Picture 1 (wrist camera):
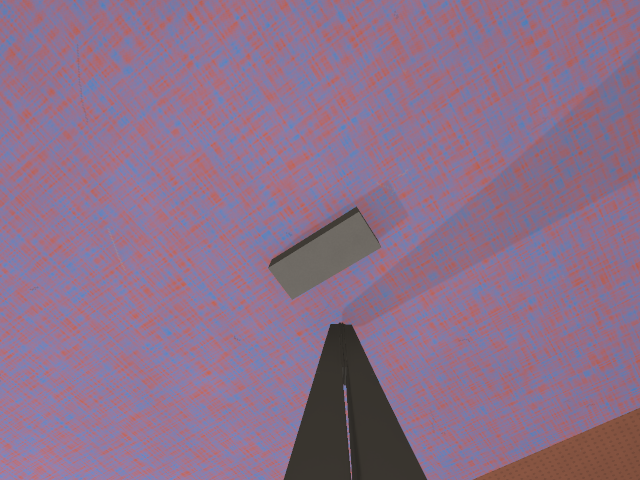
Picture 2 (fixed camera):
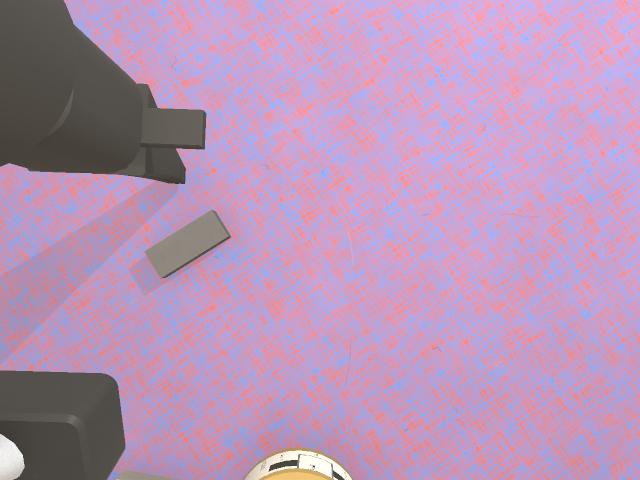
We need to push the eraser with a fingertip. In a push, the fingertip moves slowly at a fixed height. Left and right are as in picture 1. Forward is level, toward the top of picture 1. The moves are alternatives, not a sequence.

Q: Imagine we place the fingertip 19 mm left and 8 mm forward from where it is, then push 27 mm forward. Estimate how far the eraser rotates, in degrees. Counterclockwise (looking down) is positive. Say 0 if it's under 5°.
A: -22

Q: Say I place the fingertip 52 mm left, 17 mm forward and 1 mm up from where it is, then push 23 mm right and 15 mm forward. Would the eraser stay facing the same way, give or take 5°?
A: Yes

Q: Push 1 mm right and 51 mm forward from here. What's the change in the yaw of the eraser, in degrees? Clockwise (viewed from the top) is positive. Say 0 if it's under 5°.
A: -28
